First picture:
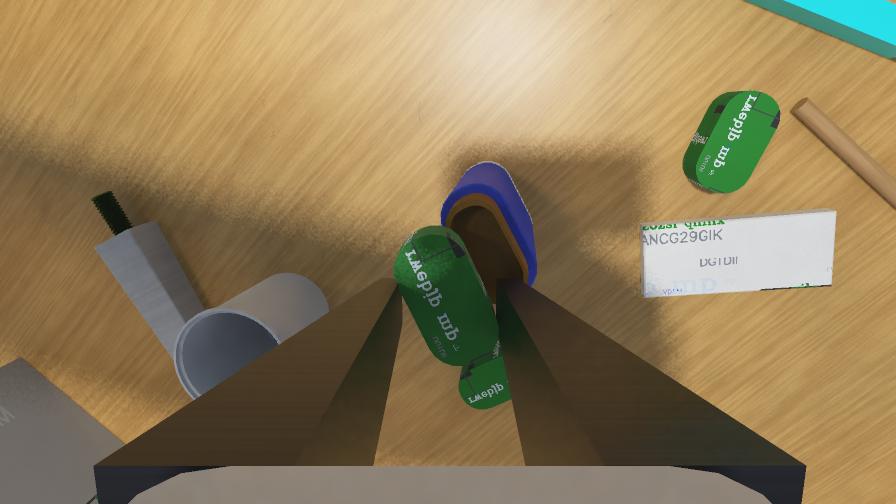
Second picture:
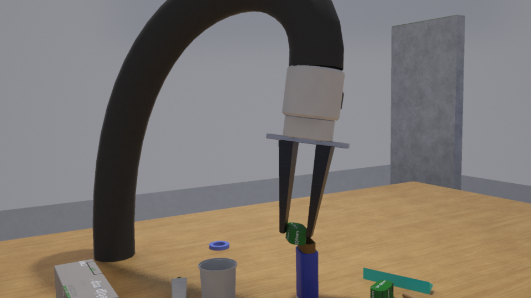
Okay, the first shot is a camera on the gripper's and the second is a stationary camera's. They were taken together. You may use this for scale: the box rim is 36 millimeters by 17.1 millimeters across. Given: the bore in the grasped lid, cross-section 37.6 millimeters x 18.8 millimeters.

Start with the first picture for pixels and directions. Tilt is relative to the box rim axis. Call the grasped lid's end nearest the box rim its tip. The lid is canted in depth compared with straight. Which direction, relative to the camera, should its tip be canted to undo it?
Toward the camera
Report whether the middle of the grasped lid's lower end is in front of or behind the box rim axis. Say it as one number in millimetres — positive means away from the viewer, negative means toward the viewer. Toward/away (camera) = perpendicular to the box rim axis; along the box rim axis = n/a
13.6
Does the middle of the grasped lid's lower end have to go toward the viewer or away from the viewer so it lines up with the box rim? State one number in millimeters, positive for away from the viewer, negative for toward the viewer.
-13.6
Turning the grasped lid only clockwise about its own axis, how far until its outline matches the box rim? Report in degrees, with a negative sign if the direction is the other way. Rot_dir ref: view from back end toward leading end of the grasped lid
-3
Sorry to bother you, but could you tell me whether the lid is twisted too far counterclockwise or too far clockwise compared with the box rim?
Clockwise
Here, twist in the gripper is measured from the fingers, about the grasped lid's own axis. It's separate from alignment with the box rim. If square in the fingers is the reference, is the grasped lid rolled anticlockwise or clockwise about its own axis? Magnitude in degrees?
25° anticlockwise
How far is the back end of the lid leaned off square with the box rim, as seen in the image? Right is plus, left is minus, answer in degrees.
5°
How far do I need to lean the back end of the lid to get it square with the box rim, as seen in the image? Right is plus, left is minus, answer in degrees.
-5°
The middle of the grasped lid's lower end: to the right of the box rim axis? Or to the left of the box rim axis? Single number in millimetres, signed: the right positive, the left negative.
-9.2
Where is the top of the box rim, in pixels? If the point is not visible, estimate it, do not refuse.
(487, 253)
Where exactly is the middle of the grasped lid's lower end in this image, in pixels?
(447, 285)
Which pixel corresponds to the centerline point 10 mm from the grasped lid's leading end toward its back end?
(446, 293)
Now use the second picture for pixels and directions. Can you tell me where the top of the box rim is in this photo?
(306, 240)
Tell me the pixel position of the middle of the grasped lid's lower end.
(295, 240)
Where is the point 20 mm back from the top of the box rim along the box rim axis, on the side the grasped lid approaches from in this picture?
(306, 225)
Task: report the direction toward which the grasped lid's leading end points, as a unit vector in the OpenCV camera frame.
[-0.11, 0.99, 0.07]
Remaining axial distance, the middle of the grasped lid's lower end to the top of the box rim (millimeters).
1.8 mm
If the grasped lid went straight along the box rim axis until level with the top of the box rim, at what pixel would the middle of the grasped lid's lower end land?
(295, 242)
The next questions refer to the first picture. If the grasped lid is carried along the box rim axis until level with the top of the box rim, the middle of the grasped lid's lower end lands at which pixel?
(447, 283)
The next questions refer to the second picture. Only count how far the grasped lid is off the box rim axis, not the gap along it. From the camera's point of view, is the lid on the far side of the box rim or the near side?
The near side
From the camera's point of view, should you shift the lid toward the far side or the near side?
The far side
